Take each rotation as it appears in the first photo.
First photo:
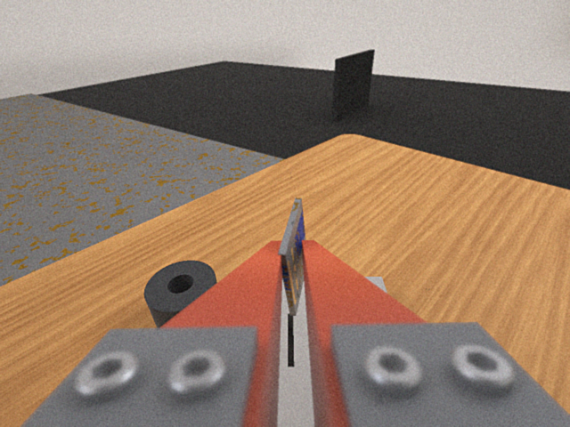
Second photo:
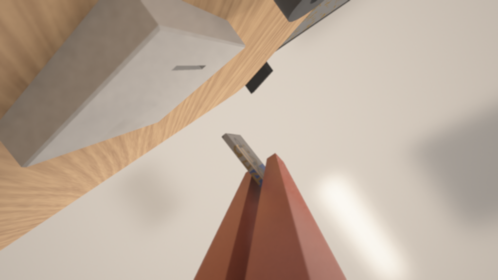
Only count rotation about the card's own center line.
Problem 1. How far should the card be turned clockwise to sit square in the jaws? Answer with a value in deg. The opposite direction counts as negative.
-13

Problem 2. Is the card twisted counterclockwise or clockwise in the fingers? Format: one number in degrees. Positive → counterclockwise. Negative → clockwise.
-13
